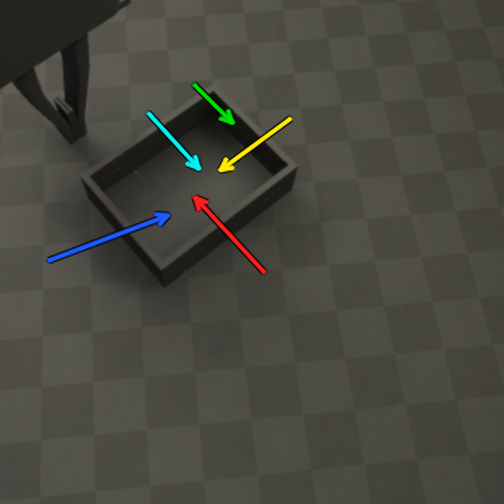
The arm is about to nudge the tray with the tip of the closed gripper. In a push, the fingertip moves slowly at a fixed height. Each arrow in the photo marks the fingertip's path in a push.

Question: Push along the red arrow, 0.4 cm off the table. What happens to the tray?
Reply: It slides along with almost no turn.
